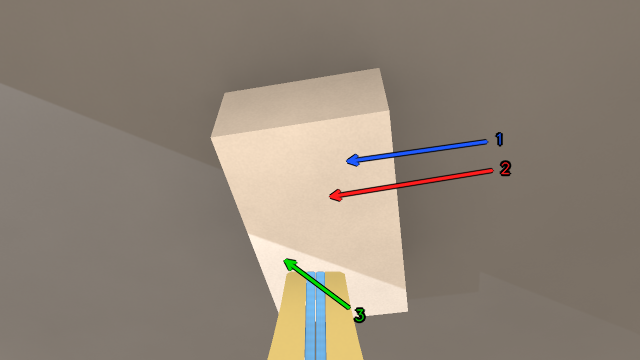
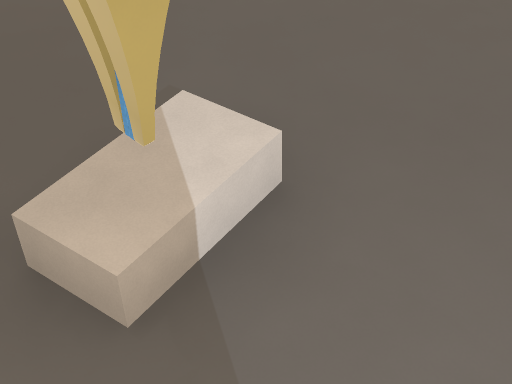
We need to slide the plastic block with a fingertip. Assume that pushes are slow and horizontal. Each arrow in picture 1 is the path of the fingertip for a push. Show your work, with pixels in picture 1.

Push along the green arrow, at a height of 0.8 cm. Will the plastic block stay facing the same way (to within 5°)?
Center of mass: (325, 212)
Path: (348, 307) to (286, 261)
Looking along the push, its line passes 3.0 cm left of the center of mass.
Pushing on the left turns it clockwise.
Answer: No.
